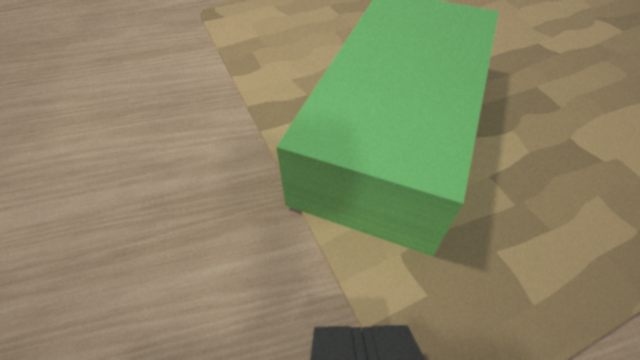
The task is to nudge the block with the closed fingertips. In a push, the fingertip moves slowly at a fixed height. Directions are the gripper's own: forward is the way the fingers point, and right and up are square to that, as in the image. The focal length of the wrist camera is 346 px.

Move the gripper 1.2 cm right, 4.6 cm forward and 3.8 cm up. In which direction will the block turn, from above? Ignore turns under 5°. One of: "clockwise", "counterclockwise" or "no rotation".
no rotation

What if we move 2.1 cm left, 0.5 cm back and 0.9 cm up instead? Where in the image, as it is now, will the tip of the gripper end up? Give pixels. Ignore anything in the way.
(275, 331)

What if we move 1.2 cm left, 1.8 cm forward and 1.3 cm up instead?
(313, 268)

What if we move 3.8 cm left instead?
(210, 348)

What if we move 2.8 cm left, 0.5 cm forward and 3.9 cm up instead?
(245, 195)

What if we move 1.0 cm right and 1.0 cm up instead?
(400, 311)
